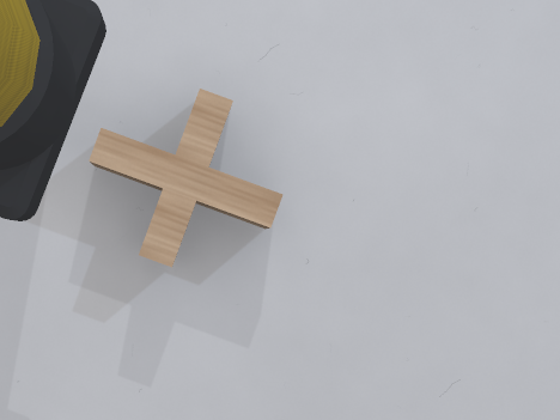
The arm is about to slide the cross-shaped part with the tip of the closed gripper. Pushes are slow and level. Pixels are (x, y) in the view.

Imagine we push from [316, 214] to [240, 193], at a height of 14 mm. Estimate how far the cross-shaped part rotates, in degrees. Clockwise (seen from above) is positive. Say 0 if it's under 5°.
0

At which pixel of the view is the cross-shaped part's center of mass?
[185, 179]

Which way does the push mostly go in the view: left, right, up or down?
left
